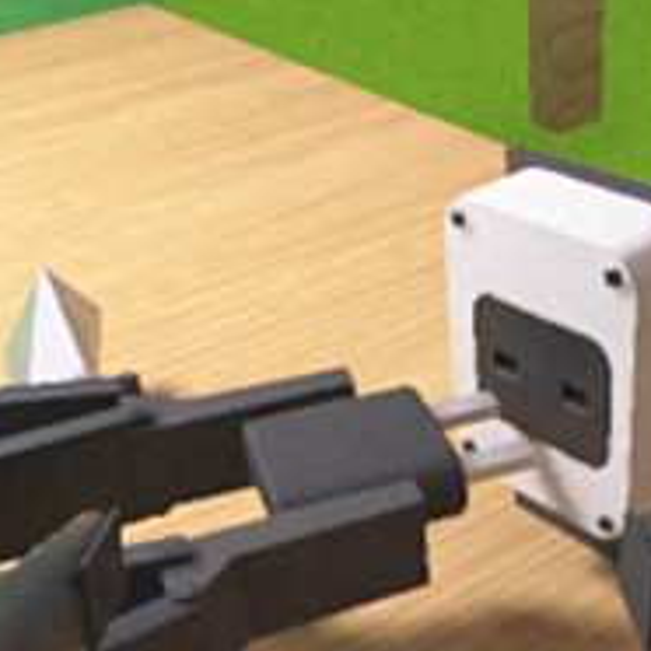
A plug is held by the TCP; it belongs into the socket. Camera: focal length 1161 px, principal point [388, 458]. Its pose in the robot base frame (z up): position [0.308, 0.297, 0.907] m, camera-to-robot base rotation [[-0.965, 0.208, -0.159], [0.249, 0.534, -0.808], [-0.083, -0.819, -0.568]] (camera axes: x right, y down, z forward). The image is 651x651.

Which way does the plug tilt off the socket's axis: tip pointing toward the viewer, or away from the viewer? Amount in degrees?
Toward, 17°

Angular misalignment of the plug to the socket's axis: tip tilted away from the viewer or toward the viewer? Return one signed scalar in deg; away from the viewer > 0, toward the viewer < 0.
-17

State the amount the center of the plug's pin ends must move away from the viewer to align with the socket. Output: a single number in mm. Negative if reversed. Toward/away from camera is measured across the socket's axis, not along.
-6.6

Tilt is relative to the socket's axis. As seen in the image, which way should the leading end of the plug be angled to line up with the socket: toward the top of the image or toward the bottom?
top

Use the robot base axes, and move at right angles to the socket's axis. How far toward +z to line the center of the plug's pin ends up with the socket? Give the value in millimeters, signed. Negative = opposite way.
9.2

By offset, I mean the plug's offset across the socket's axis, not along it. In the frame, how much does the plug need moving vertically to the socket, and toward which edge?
6.5 mm, toward the top edge

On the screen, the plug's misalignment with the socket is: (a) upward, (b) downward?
(b) downward

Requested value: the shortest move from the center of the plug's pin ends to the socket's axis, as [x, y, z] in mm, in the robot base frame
[-0.3, 0.6, 9.2]

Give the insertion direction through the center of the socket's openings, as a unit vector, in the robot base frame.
[-0.90, -0.43, 0.00]
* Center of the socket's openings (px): [539, 380]
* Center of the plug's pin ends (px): [513, 427]
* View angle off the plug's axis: 72°
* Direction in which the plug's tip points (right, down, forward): [0.95, -0.24, 0.20]
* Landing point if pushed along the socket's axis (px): [537, 413]
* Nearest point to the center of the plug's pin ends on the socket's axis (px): [514, 394]
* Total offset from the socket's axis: 9.2 mm
